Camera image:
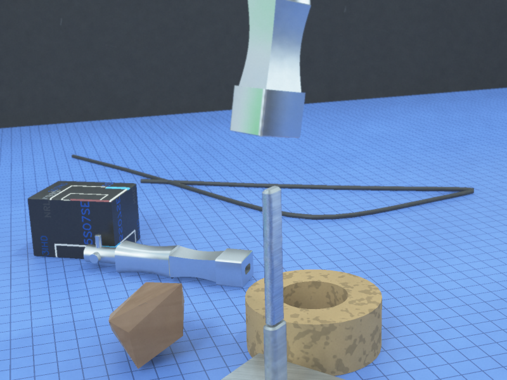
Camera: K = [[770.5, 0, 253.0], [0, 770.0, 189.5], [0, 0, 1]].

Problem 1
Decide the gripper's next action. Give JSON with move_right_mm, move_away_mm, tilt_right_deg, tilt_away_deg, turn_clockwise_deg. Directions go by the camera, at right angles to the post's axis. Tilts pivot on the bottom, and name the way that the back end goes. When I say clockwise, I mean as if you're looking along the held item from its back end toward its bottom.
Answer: {"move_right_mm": 1.3, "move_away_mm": 1.9, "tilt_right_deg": -8, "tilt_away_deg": -8, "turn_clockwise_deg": -12}
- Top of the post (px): (271,188)
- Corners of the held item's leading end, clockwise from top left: (228,131), (270,132), (301,138), (259,136)
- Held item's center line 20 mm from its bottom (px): (273,58)
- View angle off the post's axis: 74 degrees
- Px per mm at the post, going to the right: 3.7
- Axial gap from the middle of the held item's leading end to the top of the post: 15.4 mm
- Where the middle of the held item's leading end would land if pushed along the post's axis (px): (266,190)
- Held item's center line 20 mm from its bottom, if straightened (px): (263,58)
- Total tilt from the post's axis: 11 degrees
